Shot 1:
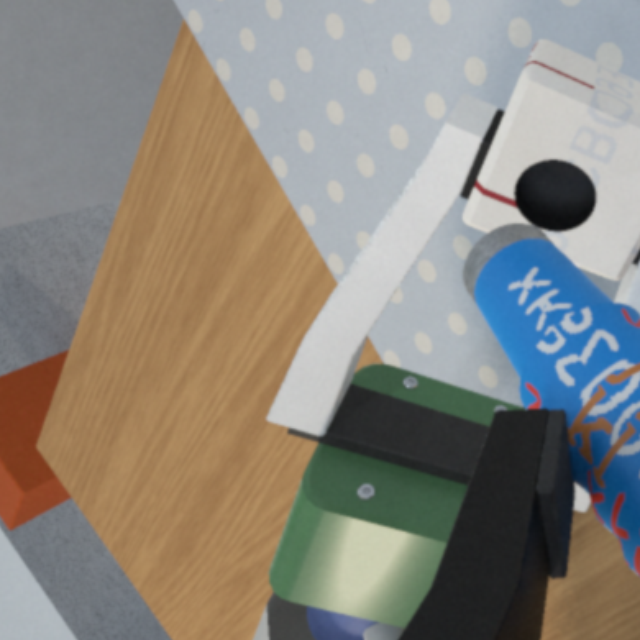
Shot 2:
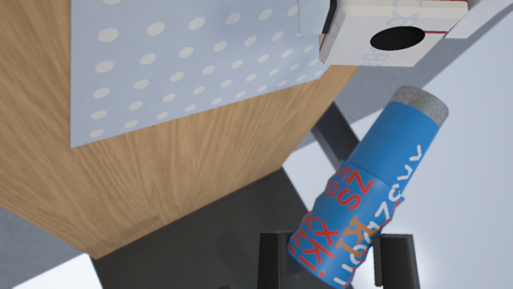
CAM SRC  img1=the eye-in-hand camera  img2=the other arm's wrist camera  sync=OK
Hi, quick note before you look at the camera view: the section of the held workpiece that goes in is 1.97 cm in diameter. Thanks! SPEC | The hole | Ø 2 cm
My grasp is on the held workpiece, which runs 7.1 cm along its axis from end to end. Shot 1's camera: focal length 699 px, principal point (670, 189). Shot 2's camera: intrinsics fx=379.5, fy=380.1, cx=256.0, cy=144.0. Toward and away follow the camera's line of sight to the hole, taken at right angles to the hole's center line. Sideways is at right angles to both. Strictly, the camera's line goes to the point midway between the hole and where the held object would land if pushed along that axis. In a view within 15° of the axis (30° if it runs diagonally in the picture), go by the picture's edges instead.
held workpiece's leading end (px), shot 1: (506, 261)
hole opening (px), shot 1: (555, 196)
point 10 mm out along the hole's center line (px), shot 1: (551, 216)
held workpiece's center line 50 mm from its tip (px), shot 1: (635, 424)
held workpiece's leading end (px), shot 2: (423, 100)
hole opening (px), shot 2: (396, 39)
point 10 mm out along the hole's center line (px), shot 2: (398, 63)
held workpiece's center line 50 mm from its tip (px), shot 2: (347, 217)
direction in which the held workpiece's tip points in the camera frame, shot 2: [0.55, -0.83, 0.02]
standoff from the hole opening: 26 mm
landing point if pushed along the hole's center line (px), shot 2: (418, 33)
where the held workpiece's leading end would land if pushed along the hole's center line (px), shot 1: (523, 202)
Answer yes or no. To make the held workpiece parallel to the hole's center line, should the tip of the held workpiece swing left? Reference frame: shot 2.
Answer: yes
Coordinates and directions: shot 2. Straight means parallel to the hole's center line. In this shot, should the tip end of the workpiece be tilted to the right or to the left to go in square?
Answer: It should be tilted to the left.
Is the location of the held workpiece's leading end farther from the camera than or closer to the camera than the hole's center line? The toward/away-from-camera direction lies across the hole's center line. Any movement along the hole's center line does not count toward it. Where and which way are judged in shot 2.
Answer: closer
